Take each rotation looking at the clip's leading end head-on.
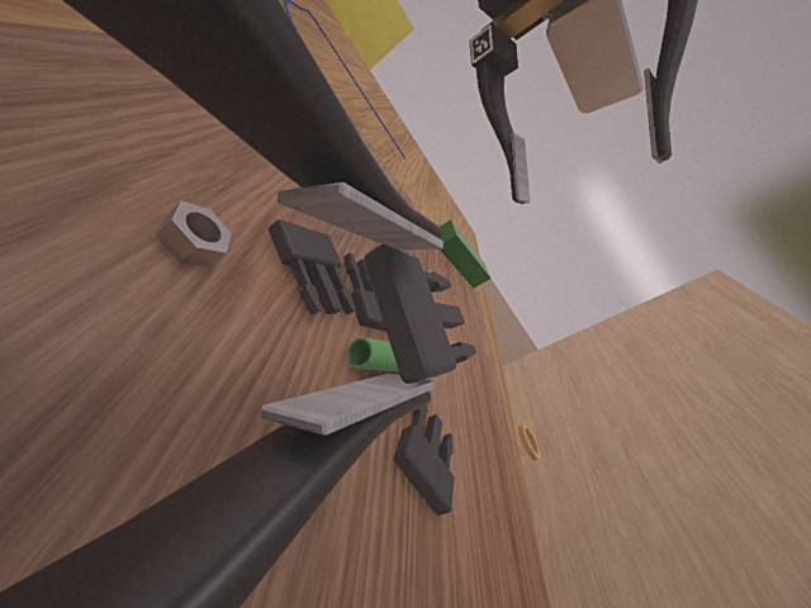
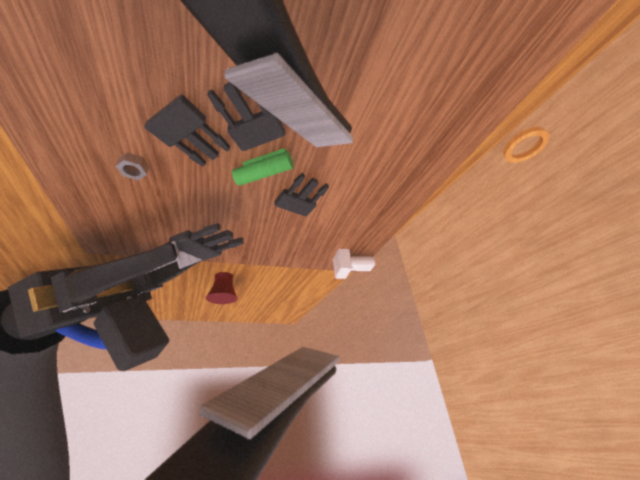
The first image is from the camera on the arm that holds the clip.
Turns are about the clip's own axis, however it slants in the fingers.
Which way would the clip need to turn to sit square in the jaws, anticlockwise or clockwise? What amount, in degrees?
26° anticlockwise
